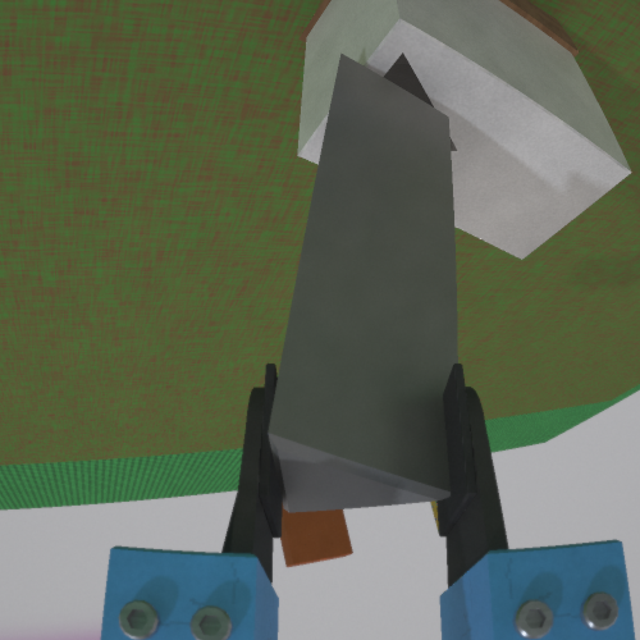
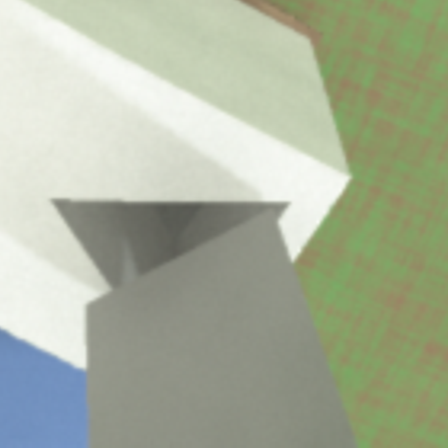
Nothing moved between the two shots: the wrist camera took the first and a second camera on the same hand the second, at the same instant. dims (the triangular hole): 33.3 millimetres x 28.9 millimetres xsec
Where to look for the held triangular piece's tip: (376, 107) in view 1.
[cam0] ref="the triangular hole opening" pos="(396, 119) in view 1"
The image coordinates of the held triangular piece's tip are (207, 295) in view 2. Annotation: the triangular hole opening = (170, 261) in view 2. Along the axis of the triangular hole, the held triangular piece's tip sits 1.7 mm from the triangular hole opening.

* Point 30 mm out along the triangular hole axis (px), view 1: (406, 204)
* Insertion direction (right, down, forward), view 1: [0.01, -0.84, 0.54]
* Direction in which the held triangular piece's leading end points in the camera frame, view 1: [0.11, -0.82, 0.56]
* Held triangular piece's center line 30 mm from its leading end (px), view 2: (235, 424)
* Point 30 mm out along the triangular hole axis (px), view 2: (164, 379)
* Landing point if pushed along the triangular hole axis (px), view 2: (207, 289)
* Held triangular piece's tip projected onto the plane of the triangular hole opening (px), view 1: (376, 103)

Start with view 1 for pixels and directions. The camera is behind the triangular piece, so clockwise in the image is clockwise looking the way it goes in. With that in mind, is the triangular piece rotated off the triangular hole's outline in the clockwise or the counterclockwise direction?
It's rotated off in the counterclockwise direction.

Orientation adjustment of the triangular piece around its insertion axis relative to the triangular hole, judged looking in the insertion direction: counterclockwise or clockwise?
clockwise

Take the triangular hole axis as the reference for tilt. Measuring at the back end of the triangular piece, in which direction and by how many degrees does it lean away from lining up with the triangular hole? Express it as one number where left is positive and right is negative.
+5°

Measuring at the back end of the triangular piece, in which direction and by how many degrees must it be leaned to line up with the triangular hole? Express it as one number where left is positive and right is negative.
-5°

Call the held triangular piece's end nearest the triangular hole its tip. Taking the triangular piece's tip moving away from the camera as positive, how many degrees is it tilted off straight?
3°

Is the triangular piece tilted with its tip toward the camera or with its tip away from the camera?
It's tilted 3° with its tip away from the camera.

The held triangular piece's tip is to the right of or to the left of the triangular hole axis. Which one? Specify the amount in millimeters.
Left, 4.5 mm

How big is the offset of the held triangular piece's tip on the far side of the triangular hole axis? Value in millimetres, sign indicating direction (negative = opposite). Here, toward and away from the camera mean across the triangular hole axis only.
-5.4

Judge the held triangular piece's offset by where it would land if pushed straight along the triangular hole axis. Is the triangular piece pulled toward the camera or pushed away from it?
pulled

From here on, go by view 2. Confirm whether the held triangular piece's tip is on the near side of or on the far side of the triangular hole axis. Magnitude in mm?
Far side, 4.6 mm
